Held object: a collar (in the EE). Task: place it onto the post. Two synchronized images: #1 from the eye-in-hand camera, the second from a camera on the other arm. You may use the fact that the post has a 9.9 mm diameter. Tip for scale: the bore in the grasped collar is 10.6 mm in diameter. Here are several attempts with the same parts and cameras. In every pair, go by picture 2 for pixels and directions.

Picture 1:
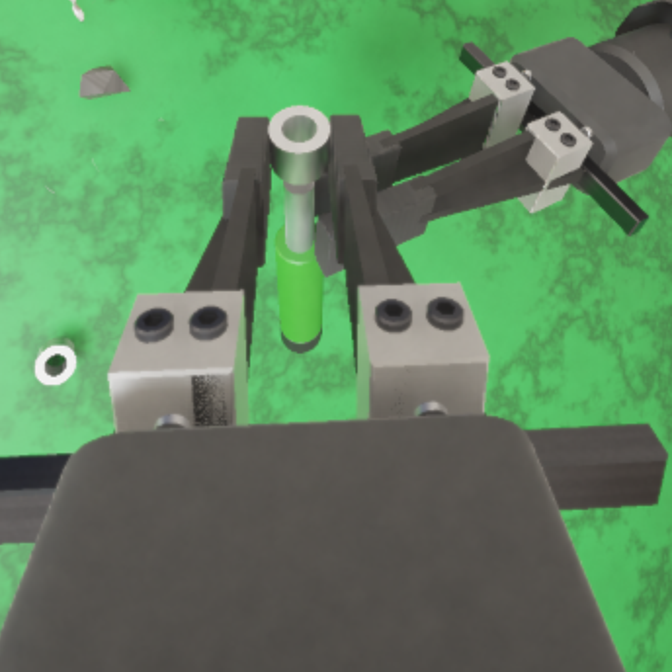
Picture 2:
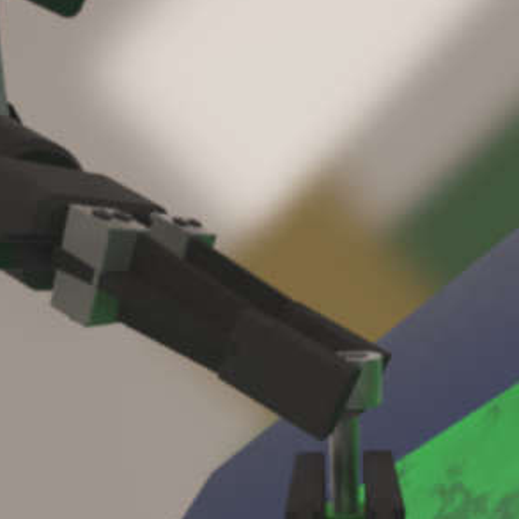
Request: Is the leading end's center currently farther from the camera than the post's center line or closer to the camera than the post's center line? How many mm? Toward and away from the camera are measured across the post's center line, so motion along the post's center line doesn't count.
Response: 1.9 mm closer
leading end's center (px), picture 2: [354, 402]
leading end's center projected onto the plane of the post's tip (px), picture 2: [354, 416]

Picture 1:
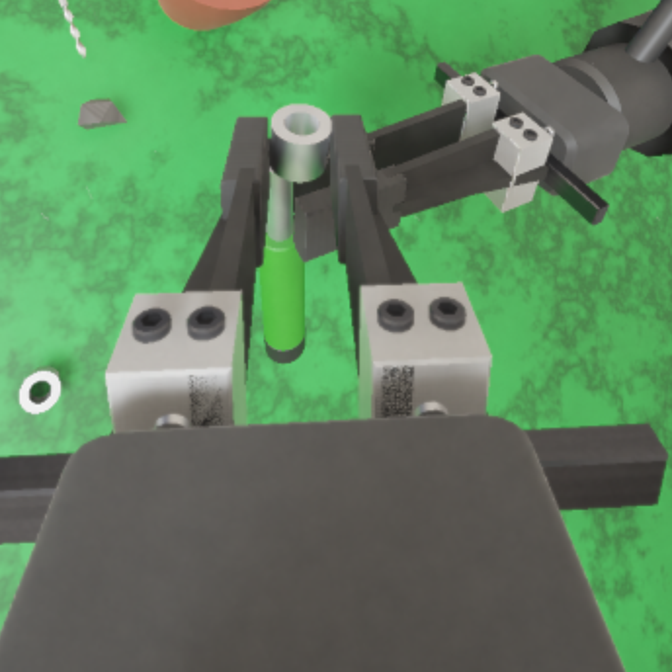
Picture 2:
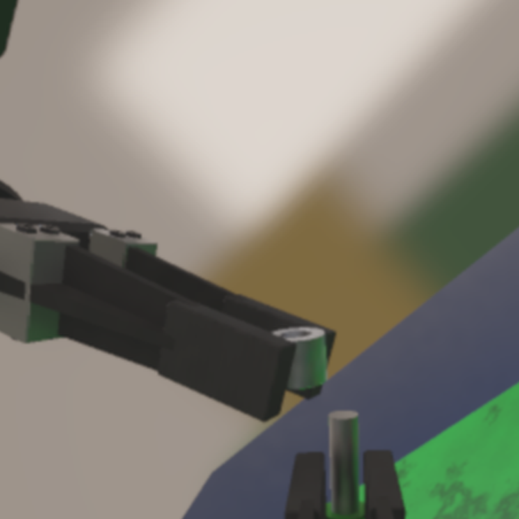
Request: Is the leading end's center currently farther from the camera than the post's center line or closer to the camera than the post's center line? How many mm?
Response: 0.6 mm closer
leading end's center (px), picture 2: [300, 380]
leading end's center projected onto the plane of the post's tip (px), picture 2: [301, 416]

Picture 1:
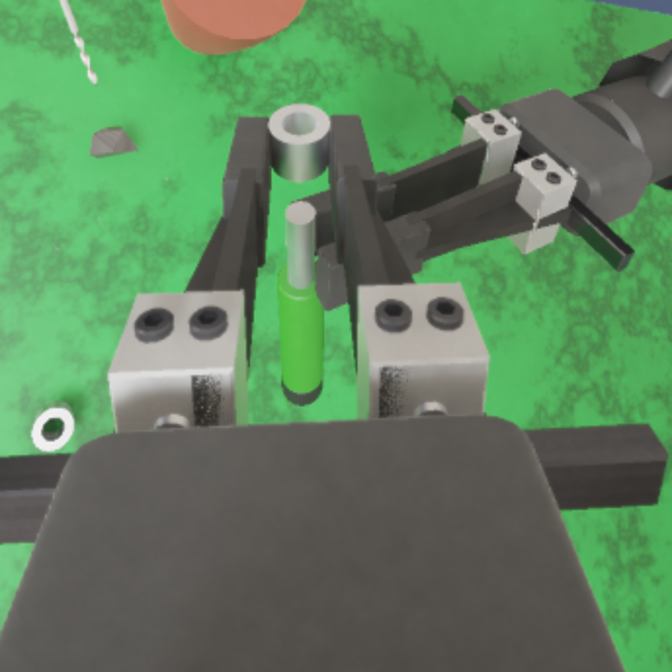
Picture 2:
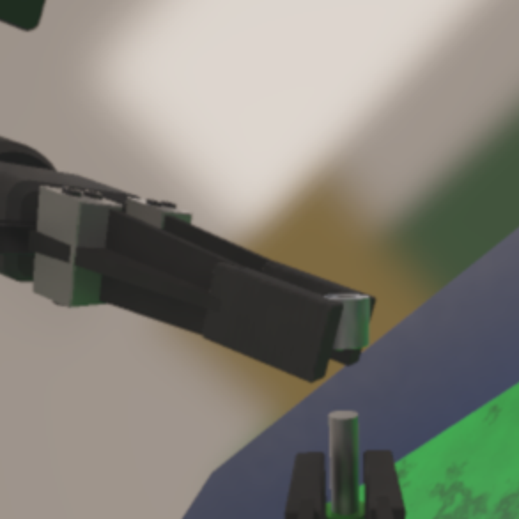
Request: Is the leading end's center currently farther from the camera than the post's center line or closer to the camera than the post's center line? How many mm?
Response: 0.0 mm
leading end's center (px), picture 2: [341, 345]
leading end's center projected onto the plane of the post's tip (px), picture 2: [343, 414]
